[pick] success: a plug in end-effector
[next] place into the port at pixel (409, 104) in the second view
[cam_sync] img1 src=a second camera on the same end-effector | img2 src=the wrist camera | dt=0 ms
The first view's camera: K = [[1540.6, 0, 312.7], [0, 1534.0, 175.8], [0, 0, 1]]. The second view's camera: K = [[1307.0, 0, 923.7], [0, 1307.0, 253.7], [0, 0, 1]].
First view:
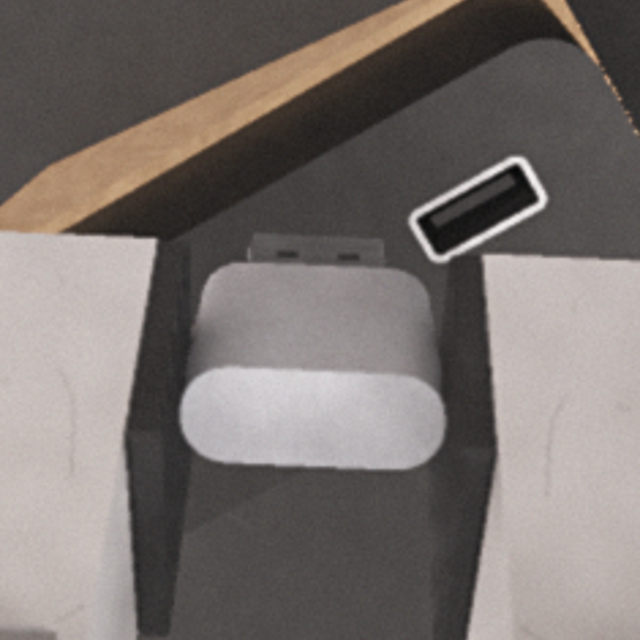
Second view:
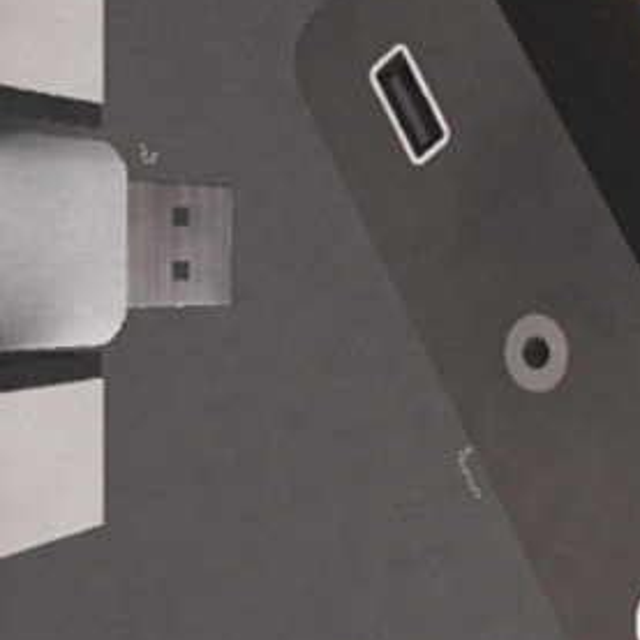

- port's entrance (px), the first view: (477, 209)
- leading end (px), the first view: (317, 258)
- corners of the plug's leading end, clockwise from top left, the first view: (252, 232), (384, 238), (381, 284), (250, 279)
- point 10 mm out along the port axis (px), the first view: (486, 239)
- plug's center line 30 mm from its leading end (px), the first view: (313, 392)
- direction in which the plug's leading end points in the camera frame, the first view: [0.01, -0.27, 0.96]
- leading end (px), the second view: (216, 244)
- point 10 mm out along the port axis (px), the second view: (341, 94)
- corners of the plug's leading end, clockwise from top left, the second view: (201, 186), (232, 185), (231, 304), (200, 303)
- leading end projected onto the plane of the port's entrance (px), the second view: (396, 247)
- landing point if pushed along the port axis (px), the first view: (319, 185)

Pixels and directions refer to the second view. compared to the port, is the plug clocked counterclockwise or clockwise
clockwise

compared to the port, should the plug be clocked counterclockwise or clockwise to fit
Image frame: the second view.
counterclockwise

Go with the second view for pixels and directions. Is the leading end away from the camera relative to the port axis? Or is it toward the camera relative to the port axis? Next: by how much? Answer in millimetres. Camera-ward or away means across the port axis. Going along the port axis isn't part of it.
away, 0.4 mm

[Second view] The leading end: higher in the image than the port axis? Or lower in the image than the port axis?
lower

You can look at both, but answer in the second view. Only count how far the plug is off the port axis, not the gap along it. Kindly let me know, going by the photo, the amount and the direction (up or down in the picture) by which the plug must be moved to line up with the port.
Up, 17.0 mm
